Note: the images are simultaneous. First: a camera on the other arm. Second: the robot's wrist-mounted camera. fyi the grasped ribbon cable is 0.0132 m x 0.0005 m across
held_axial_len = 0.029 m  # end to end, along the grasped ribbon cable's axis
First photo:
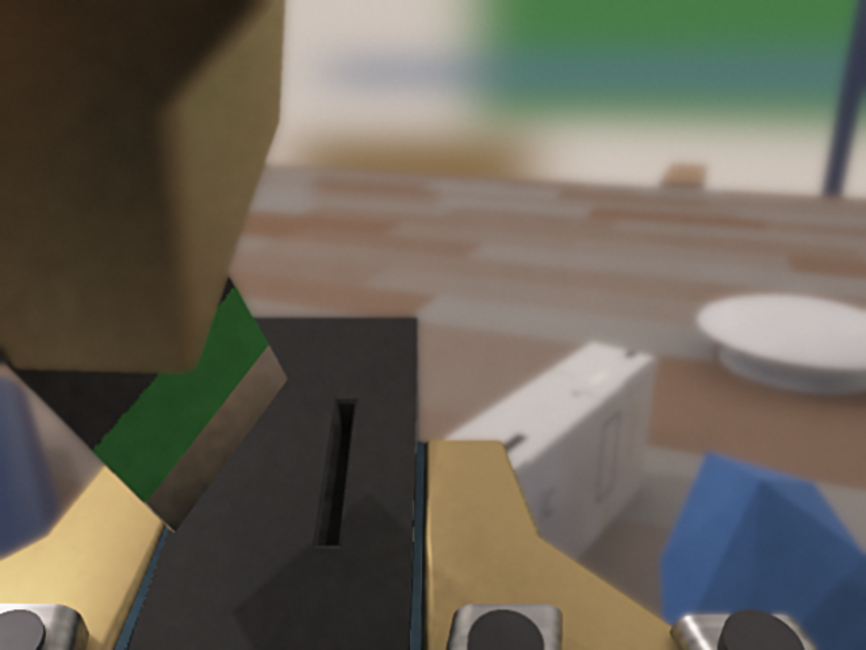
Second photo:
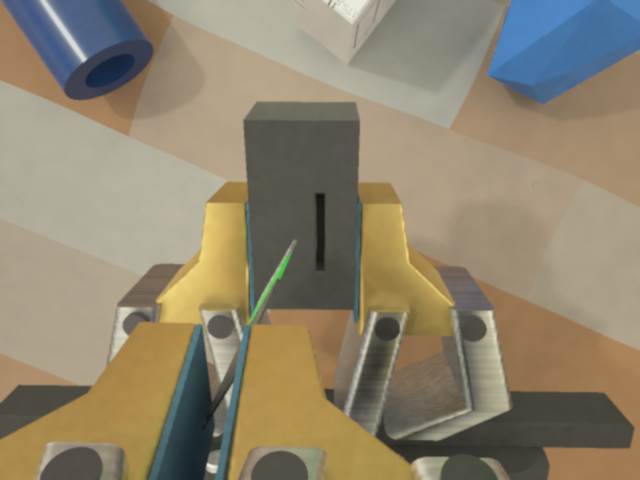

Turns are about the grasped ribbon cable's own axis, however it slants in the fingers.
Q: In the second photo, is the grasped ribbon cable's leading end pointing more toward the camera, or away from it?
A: Away

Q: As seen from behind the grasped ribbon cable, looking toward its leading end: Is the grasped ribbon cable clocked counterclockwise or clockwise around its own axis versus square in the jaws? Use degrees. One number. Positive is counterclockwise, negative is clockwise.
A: -25

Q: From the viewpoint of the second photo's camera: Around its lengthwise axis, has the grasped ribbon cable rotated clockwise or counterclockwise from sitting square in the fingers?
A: Clockwise

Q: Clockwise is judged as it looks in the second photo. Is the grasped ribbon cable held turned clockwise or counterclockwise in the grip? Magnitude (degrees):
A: Clockwise, 25°

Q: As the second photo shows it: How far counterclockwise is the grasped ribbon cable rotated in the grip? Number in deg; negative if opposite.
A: -25
